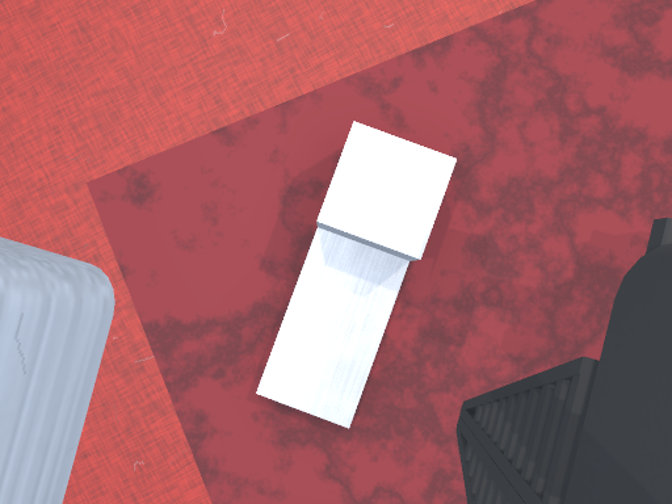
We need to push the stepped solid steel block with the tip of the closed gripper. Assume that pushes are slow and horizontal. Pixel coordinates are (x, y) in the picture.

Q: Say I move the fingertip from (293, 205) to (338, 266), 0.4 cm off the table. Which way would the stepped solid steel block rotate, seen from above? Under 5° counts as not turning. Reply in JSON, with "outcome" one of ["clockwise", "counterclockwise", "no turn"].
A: {"outcome": "counterclockwise"}
